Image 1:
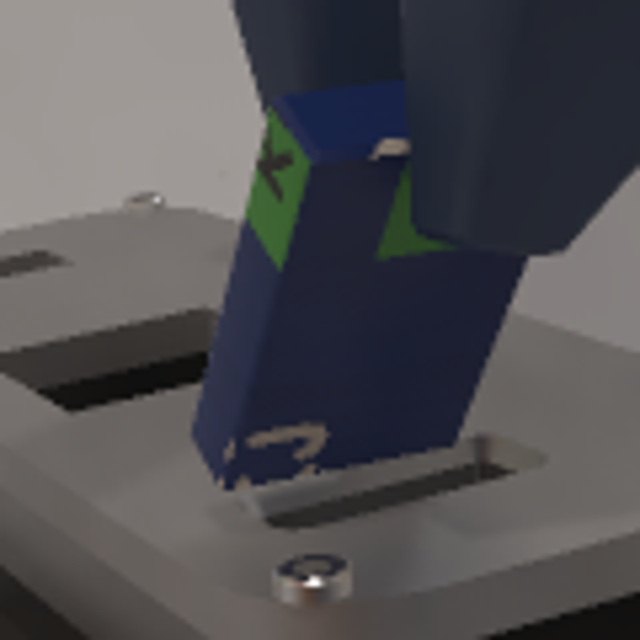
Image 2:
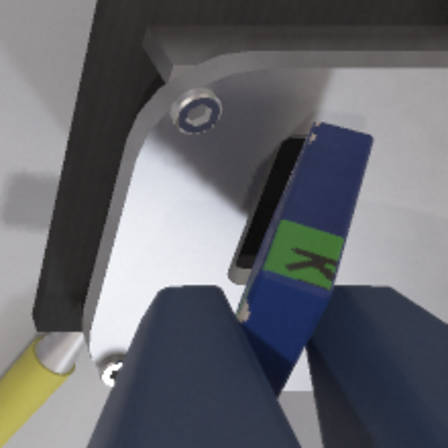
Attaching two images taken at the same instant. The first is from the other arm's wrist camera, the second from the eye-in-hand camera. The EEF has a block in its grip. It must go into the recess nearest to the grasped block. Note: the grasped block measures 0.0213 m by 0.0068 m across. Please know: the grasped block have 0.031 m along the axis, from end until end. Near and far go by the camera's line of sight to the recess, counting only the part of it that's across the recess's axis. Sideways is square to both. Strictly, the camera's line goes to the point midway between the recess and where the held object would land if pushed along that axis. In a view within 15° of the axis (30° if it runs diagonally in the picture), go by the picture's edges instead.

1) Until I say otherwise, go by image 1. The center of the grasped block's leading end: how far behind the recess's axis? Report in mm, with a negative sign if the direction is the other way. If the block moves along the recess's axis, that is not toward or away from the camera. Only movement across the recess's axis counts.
-4
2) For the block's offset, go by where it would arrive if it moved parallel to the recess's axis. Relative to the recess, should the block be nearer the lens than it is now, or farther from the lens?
Farther
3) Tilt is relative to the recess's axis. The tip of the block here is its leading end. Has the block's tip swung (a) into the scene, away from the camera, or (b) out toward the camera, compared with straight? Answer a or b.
a
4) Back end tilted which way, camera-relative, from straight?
Toward the camera.
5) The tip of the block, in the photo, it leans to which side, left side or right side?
left
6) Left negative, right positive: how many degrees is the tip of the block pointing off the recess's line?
-17.1°
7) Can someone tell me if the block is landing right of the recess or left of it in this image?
It's landing left of it.
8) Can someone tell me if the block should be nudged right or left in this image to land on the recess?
It should be nudged right.
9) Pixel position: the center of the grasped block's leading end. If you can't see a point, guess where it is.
[323, 443]
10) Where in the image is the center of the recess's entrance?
[393, 480]
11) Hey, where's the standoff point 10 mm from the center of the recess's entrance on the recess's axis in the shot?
[386, 359]
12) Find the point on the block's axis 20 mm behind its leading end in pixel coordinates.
[388, 241]
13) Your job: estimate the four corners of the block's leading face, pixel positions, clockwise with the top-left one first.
[195, 439], [416, 397], [447, 446], [224, 491]
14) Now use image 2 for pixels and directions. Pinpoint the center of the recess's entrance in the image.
[289, 214]
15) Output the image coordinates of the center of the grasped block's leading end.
[313, 195]
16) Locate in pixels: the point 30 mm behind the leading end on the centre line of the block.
[263, 346]
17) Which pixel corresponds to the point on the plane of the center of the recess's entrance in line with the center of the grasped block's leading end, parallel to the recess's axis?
[297, 173]
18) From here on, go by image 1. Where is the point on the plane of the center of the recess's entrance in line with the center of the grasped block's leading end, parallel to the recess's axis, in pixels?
[328, 502]
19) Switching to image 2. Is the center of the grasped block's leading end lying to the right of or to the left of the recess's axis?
Right
